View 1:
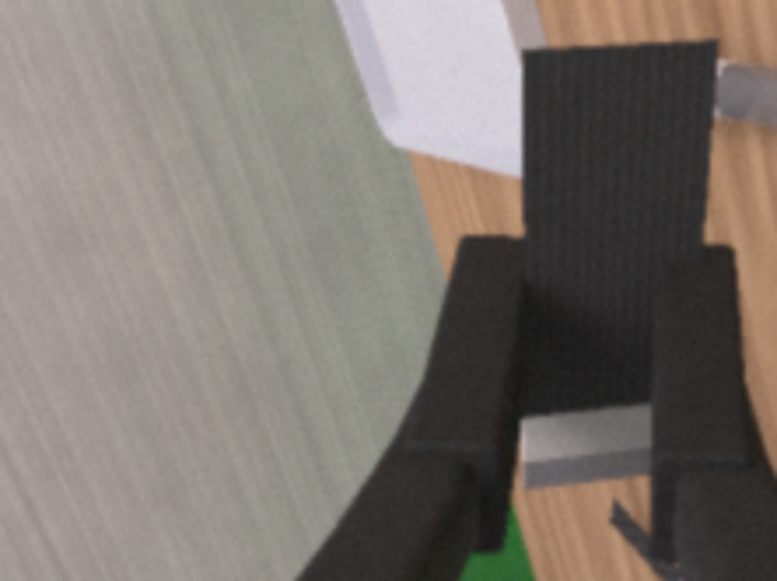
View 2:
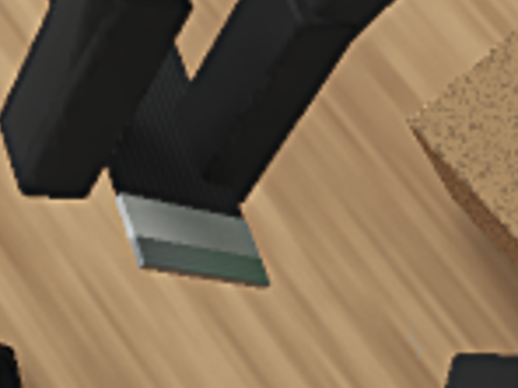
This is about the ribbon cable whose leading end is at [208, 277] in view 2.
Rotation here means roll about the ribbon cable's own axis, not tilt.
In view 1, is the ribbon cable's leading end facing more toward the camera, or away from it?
away
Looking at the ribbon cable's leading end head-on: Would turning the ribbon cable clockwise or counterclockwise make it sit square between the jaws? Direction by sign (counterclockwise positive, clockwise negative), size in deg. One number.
14
